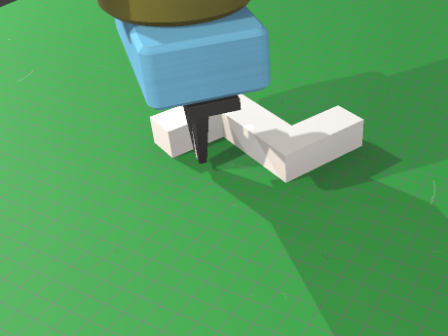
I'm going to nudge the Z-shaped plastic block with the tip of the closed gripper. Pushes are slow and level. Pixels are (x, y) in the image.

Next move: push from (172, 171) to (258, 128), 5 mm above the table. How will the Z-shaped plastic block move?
It slides, and turns clockwise by about 20° (seen from above).
